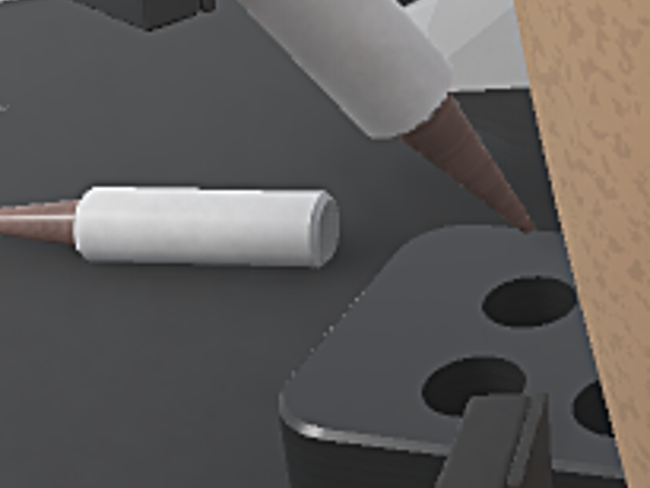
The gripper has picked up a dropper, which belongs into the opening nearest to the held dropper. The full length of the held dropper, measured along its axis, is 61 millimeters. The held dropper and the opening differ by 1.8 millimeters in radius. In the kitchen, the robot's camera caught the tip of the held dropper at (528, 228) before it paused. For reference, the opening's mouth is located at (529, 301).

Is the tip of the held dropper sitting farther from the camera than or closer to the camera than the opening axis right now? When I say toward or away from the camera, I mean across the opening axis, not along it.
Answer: closer
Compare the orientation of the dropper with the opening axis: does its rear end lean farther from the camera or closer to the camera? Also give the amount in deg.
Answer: closer, 16 deg
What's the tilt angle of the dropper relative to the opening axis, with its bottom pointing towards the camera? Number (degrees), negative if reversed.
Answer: -16
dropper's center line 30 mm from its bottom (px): (373, 60)
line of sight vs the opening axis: 58 deg
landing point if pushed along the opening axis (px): (535, 318)
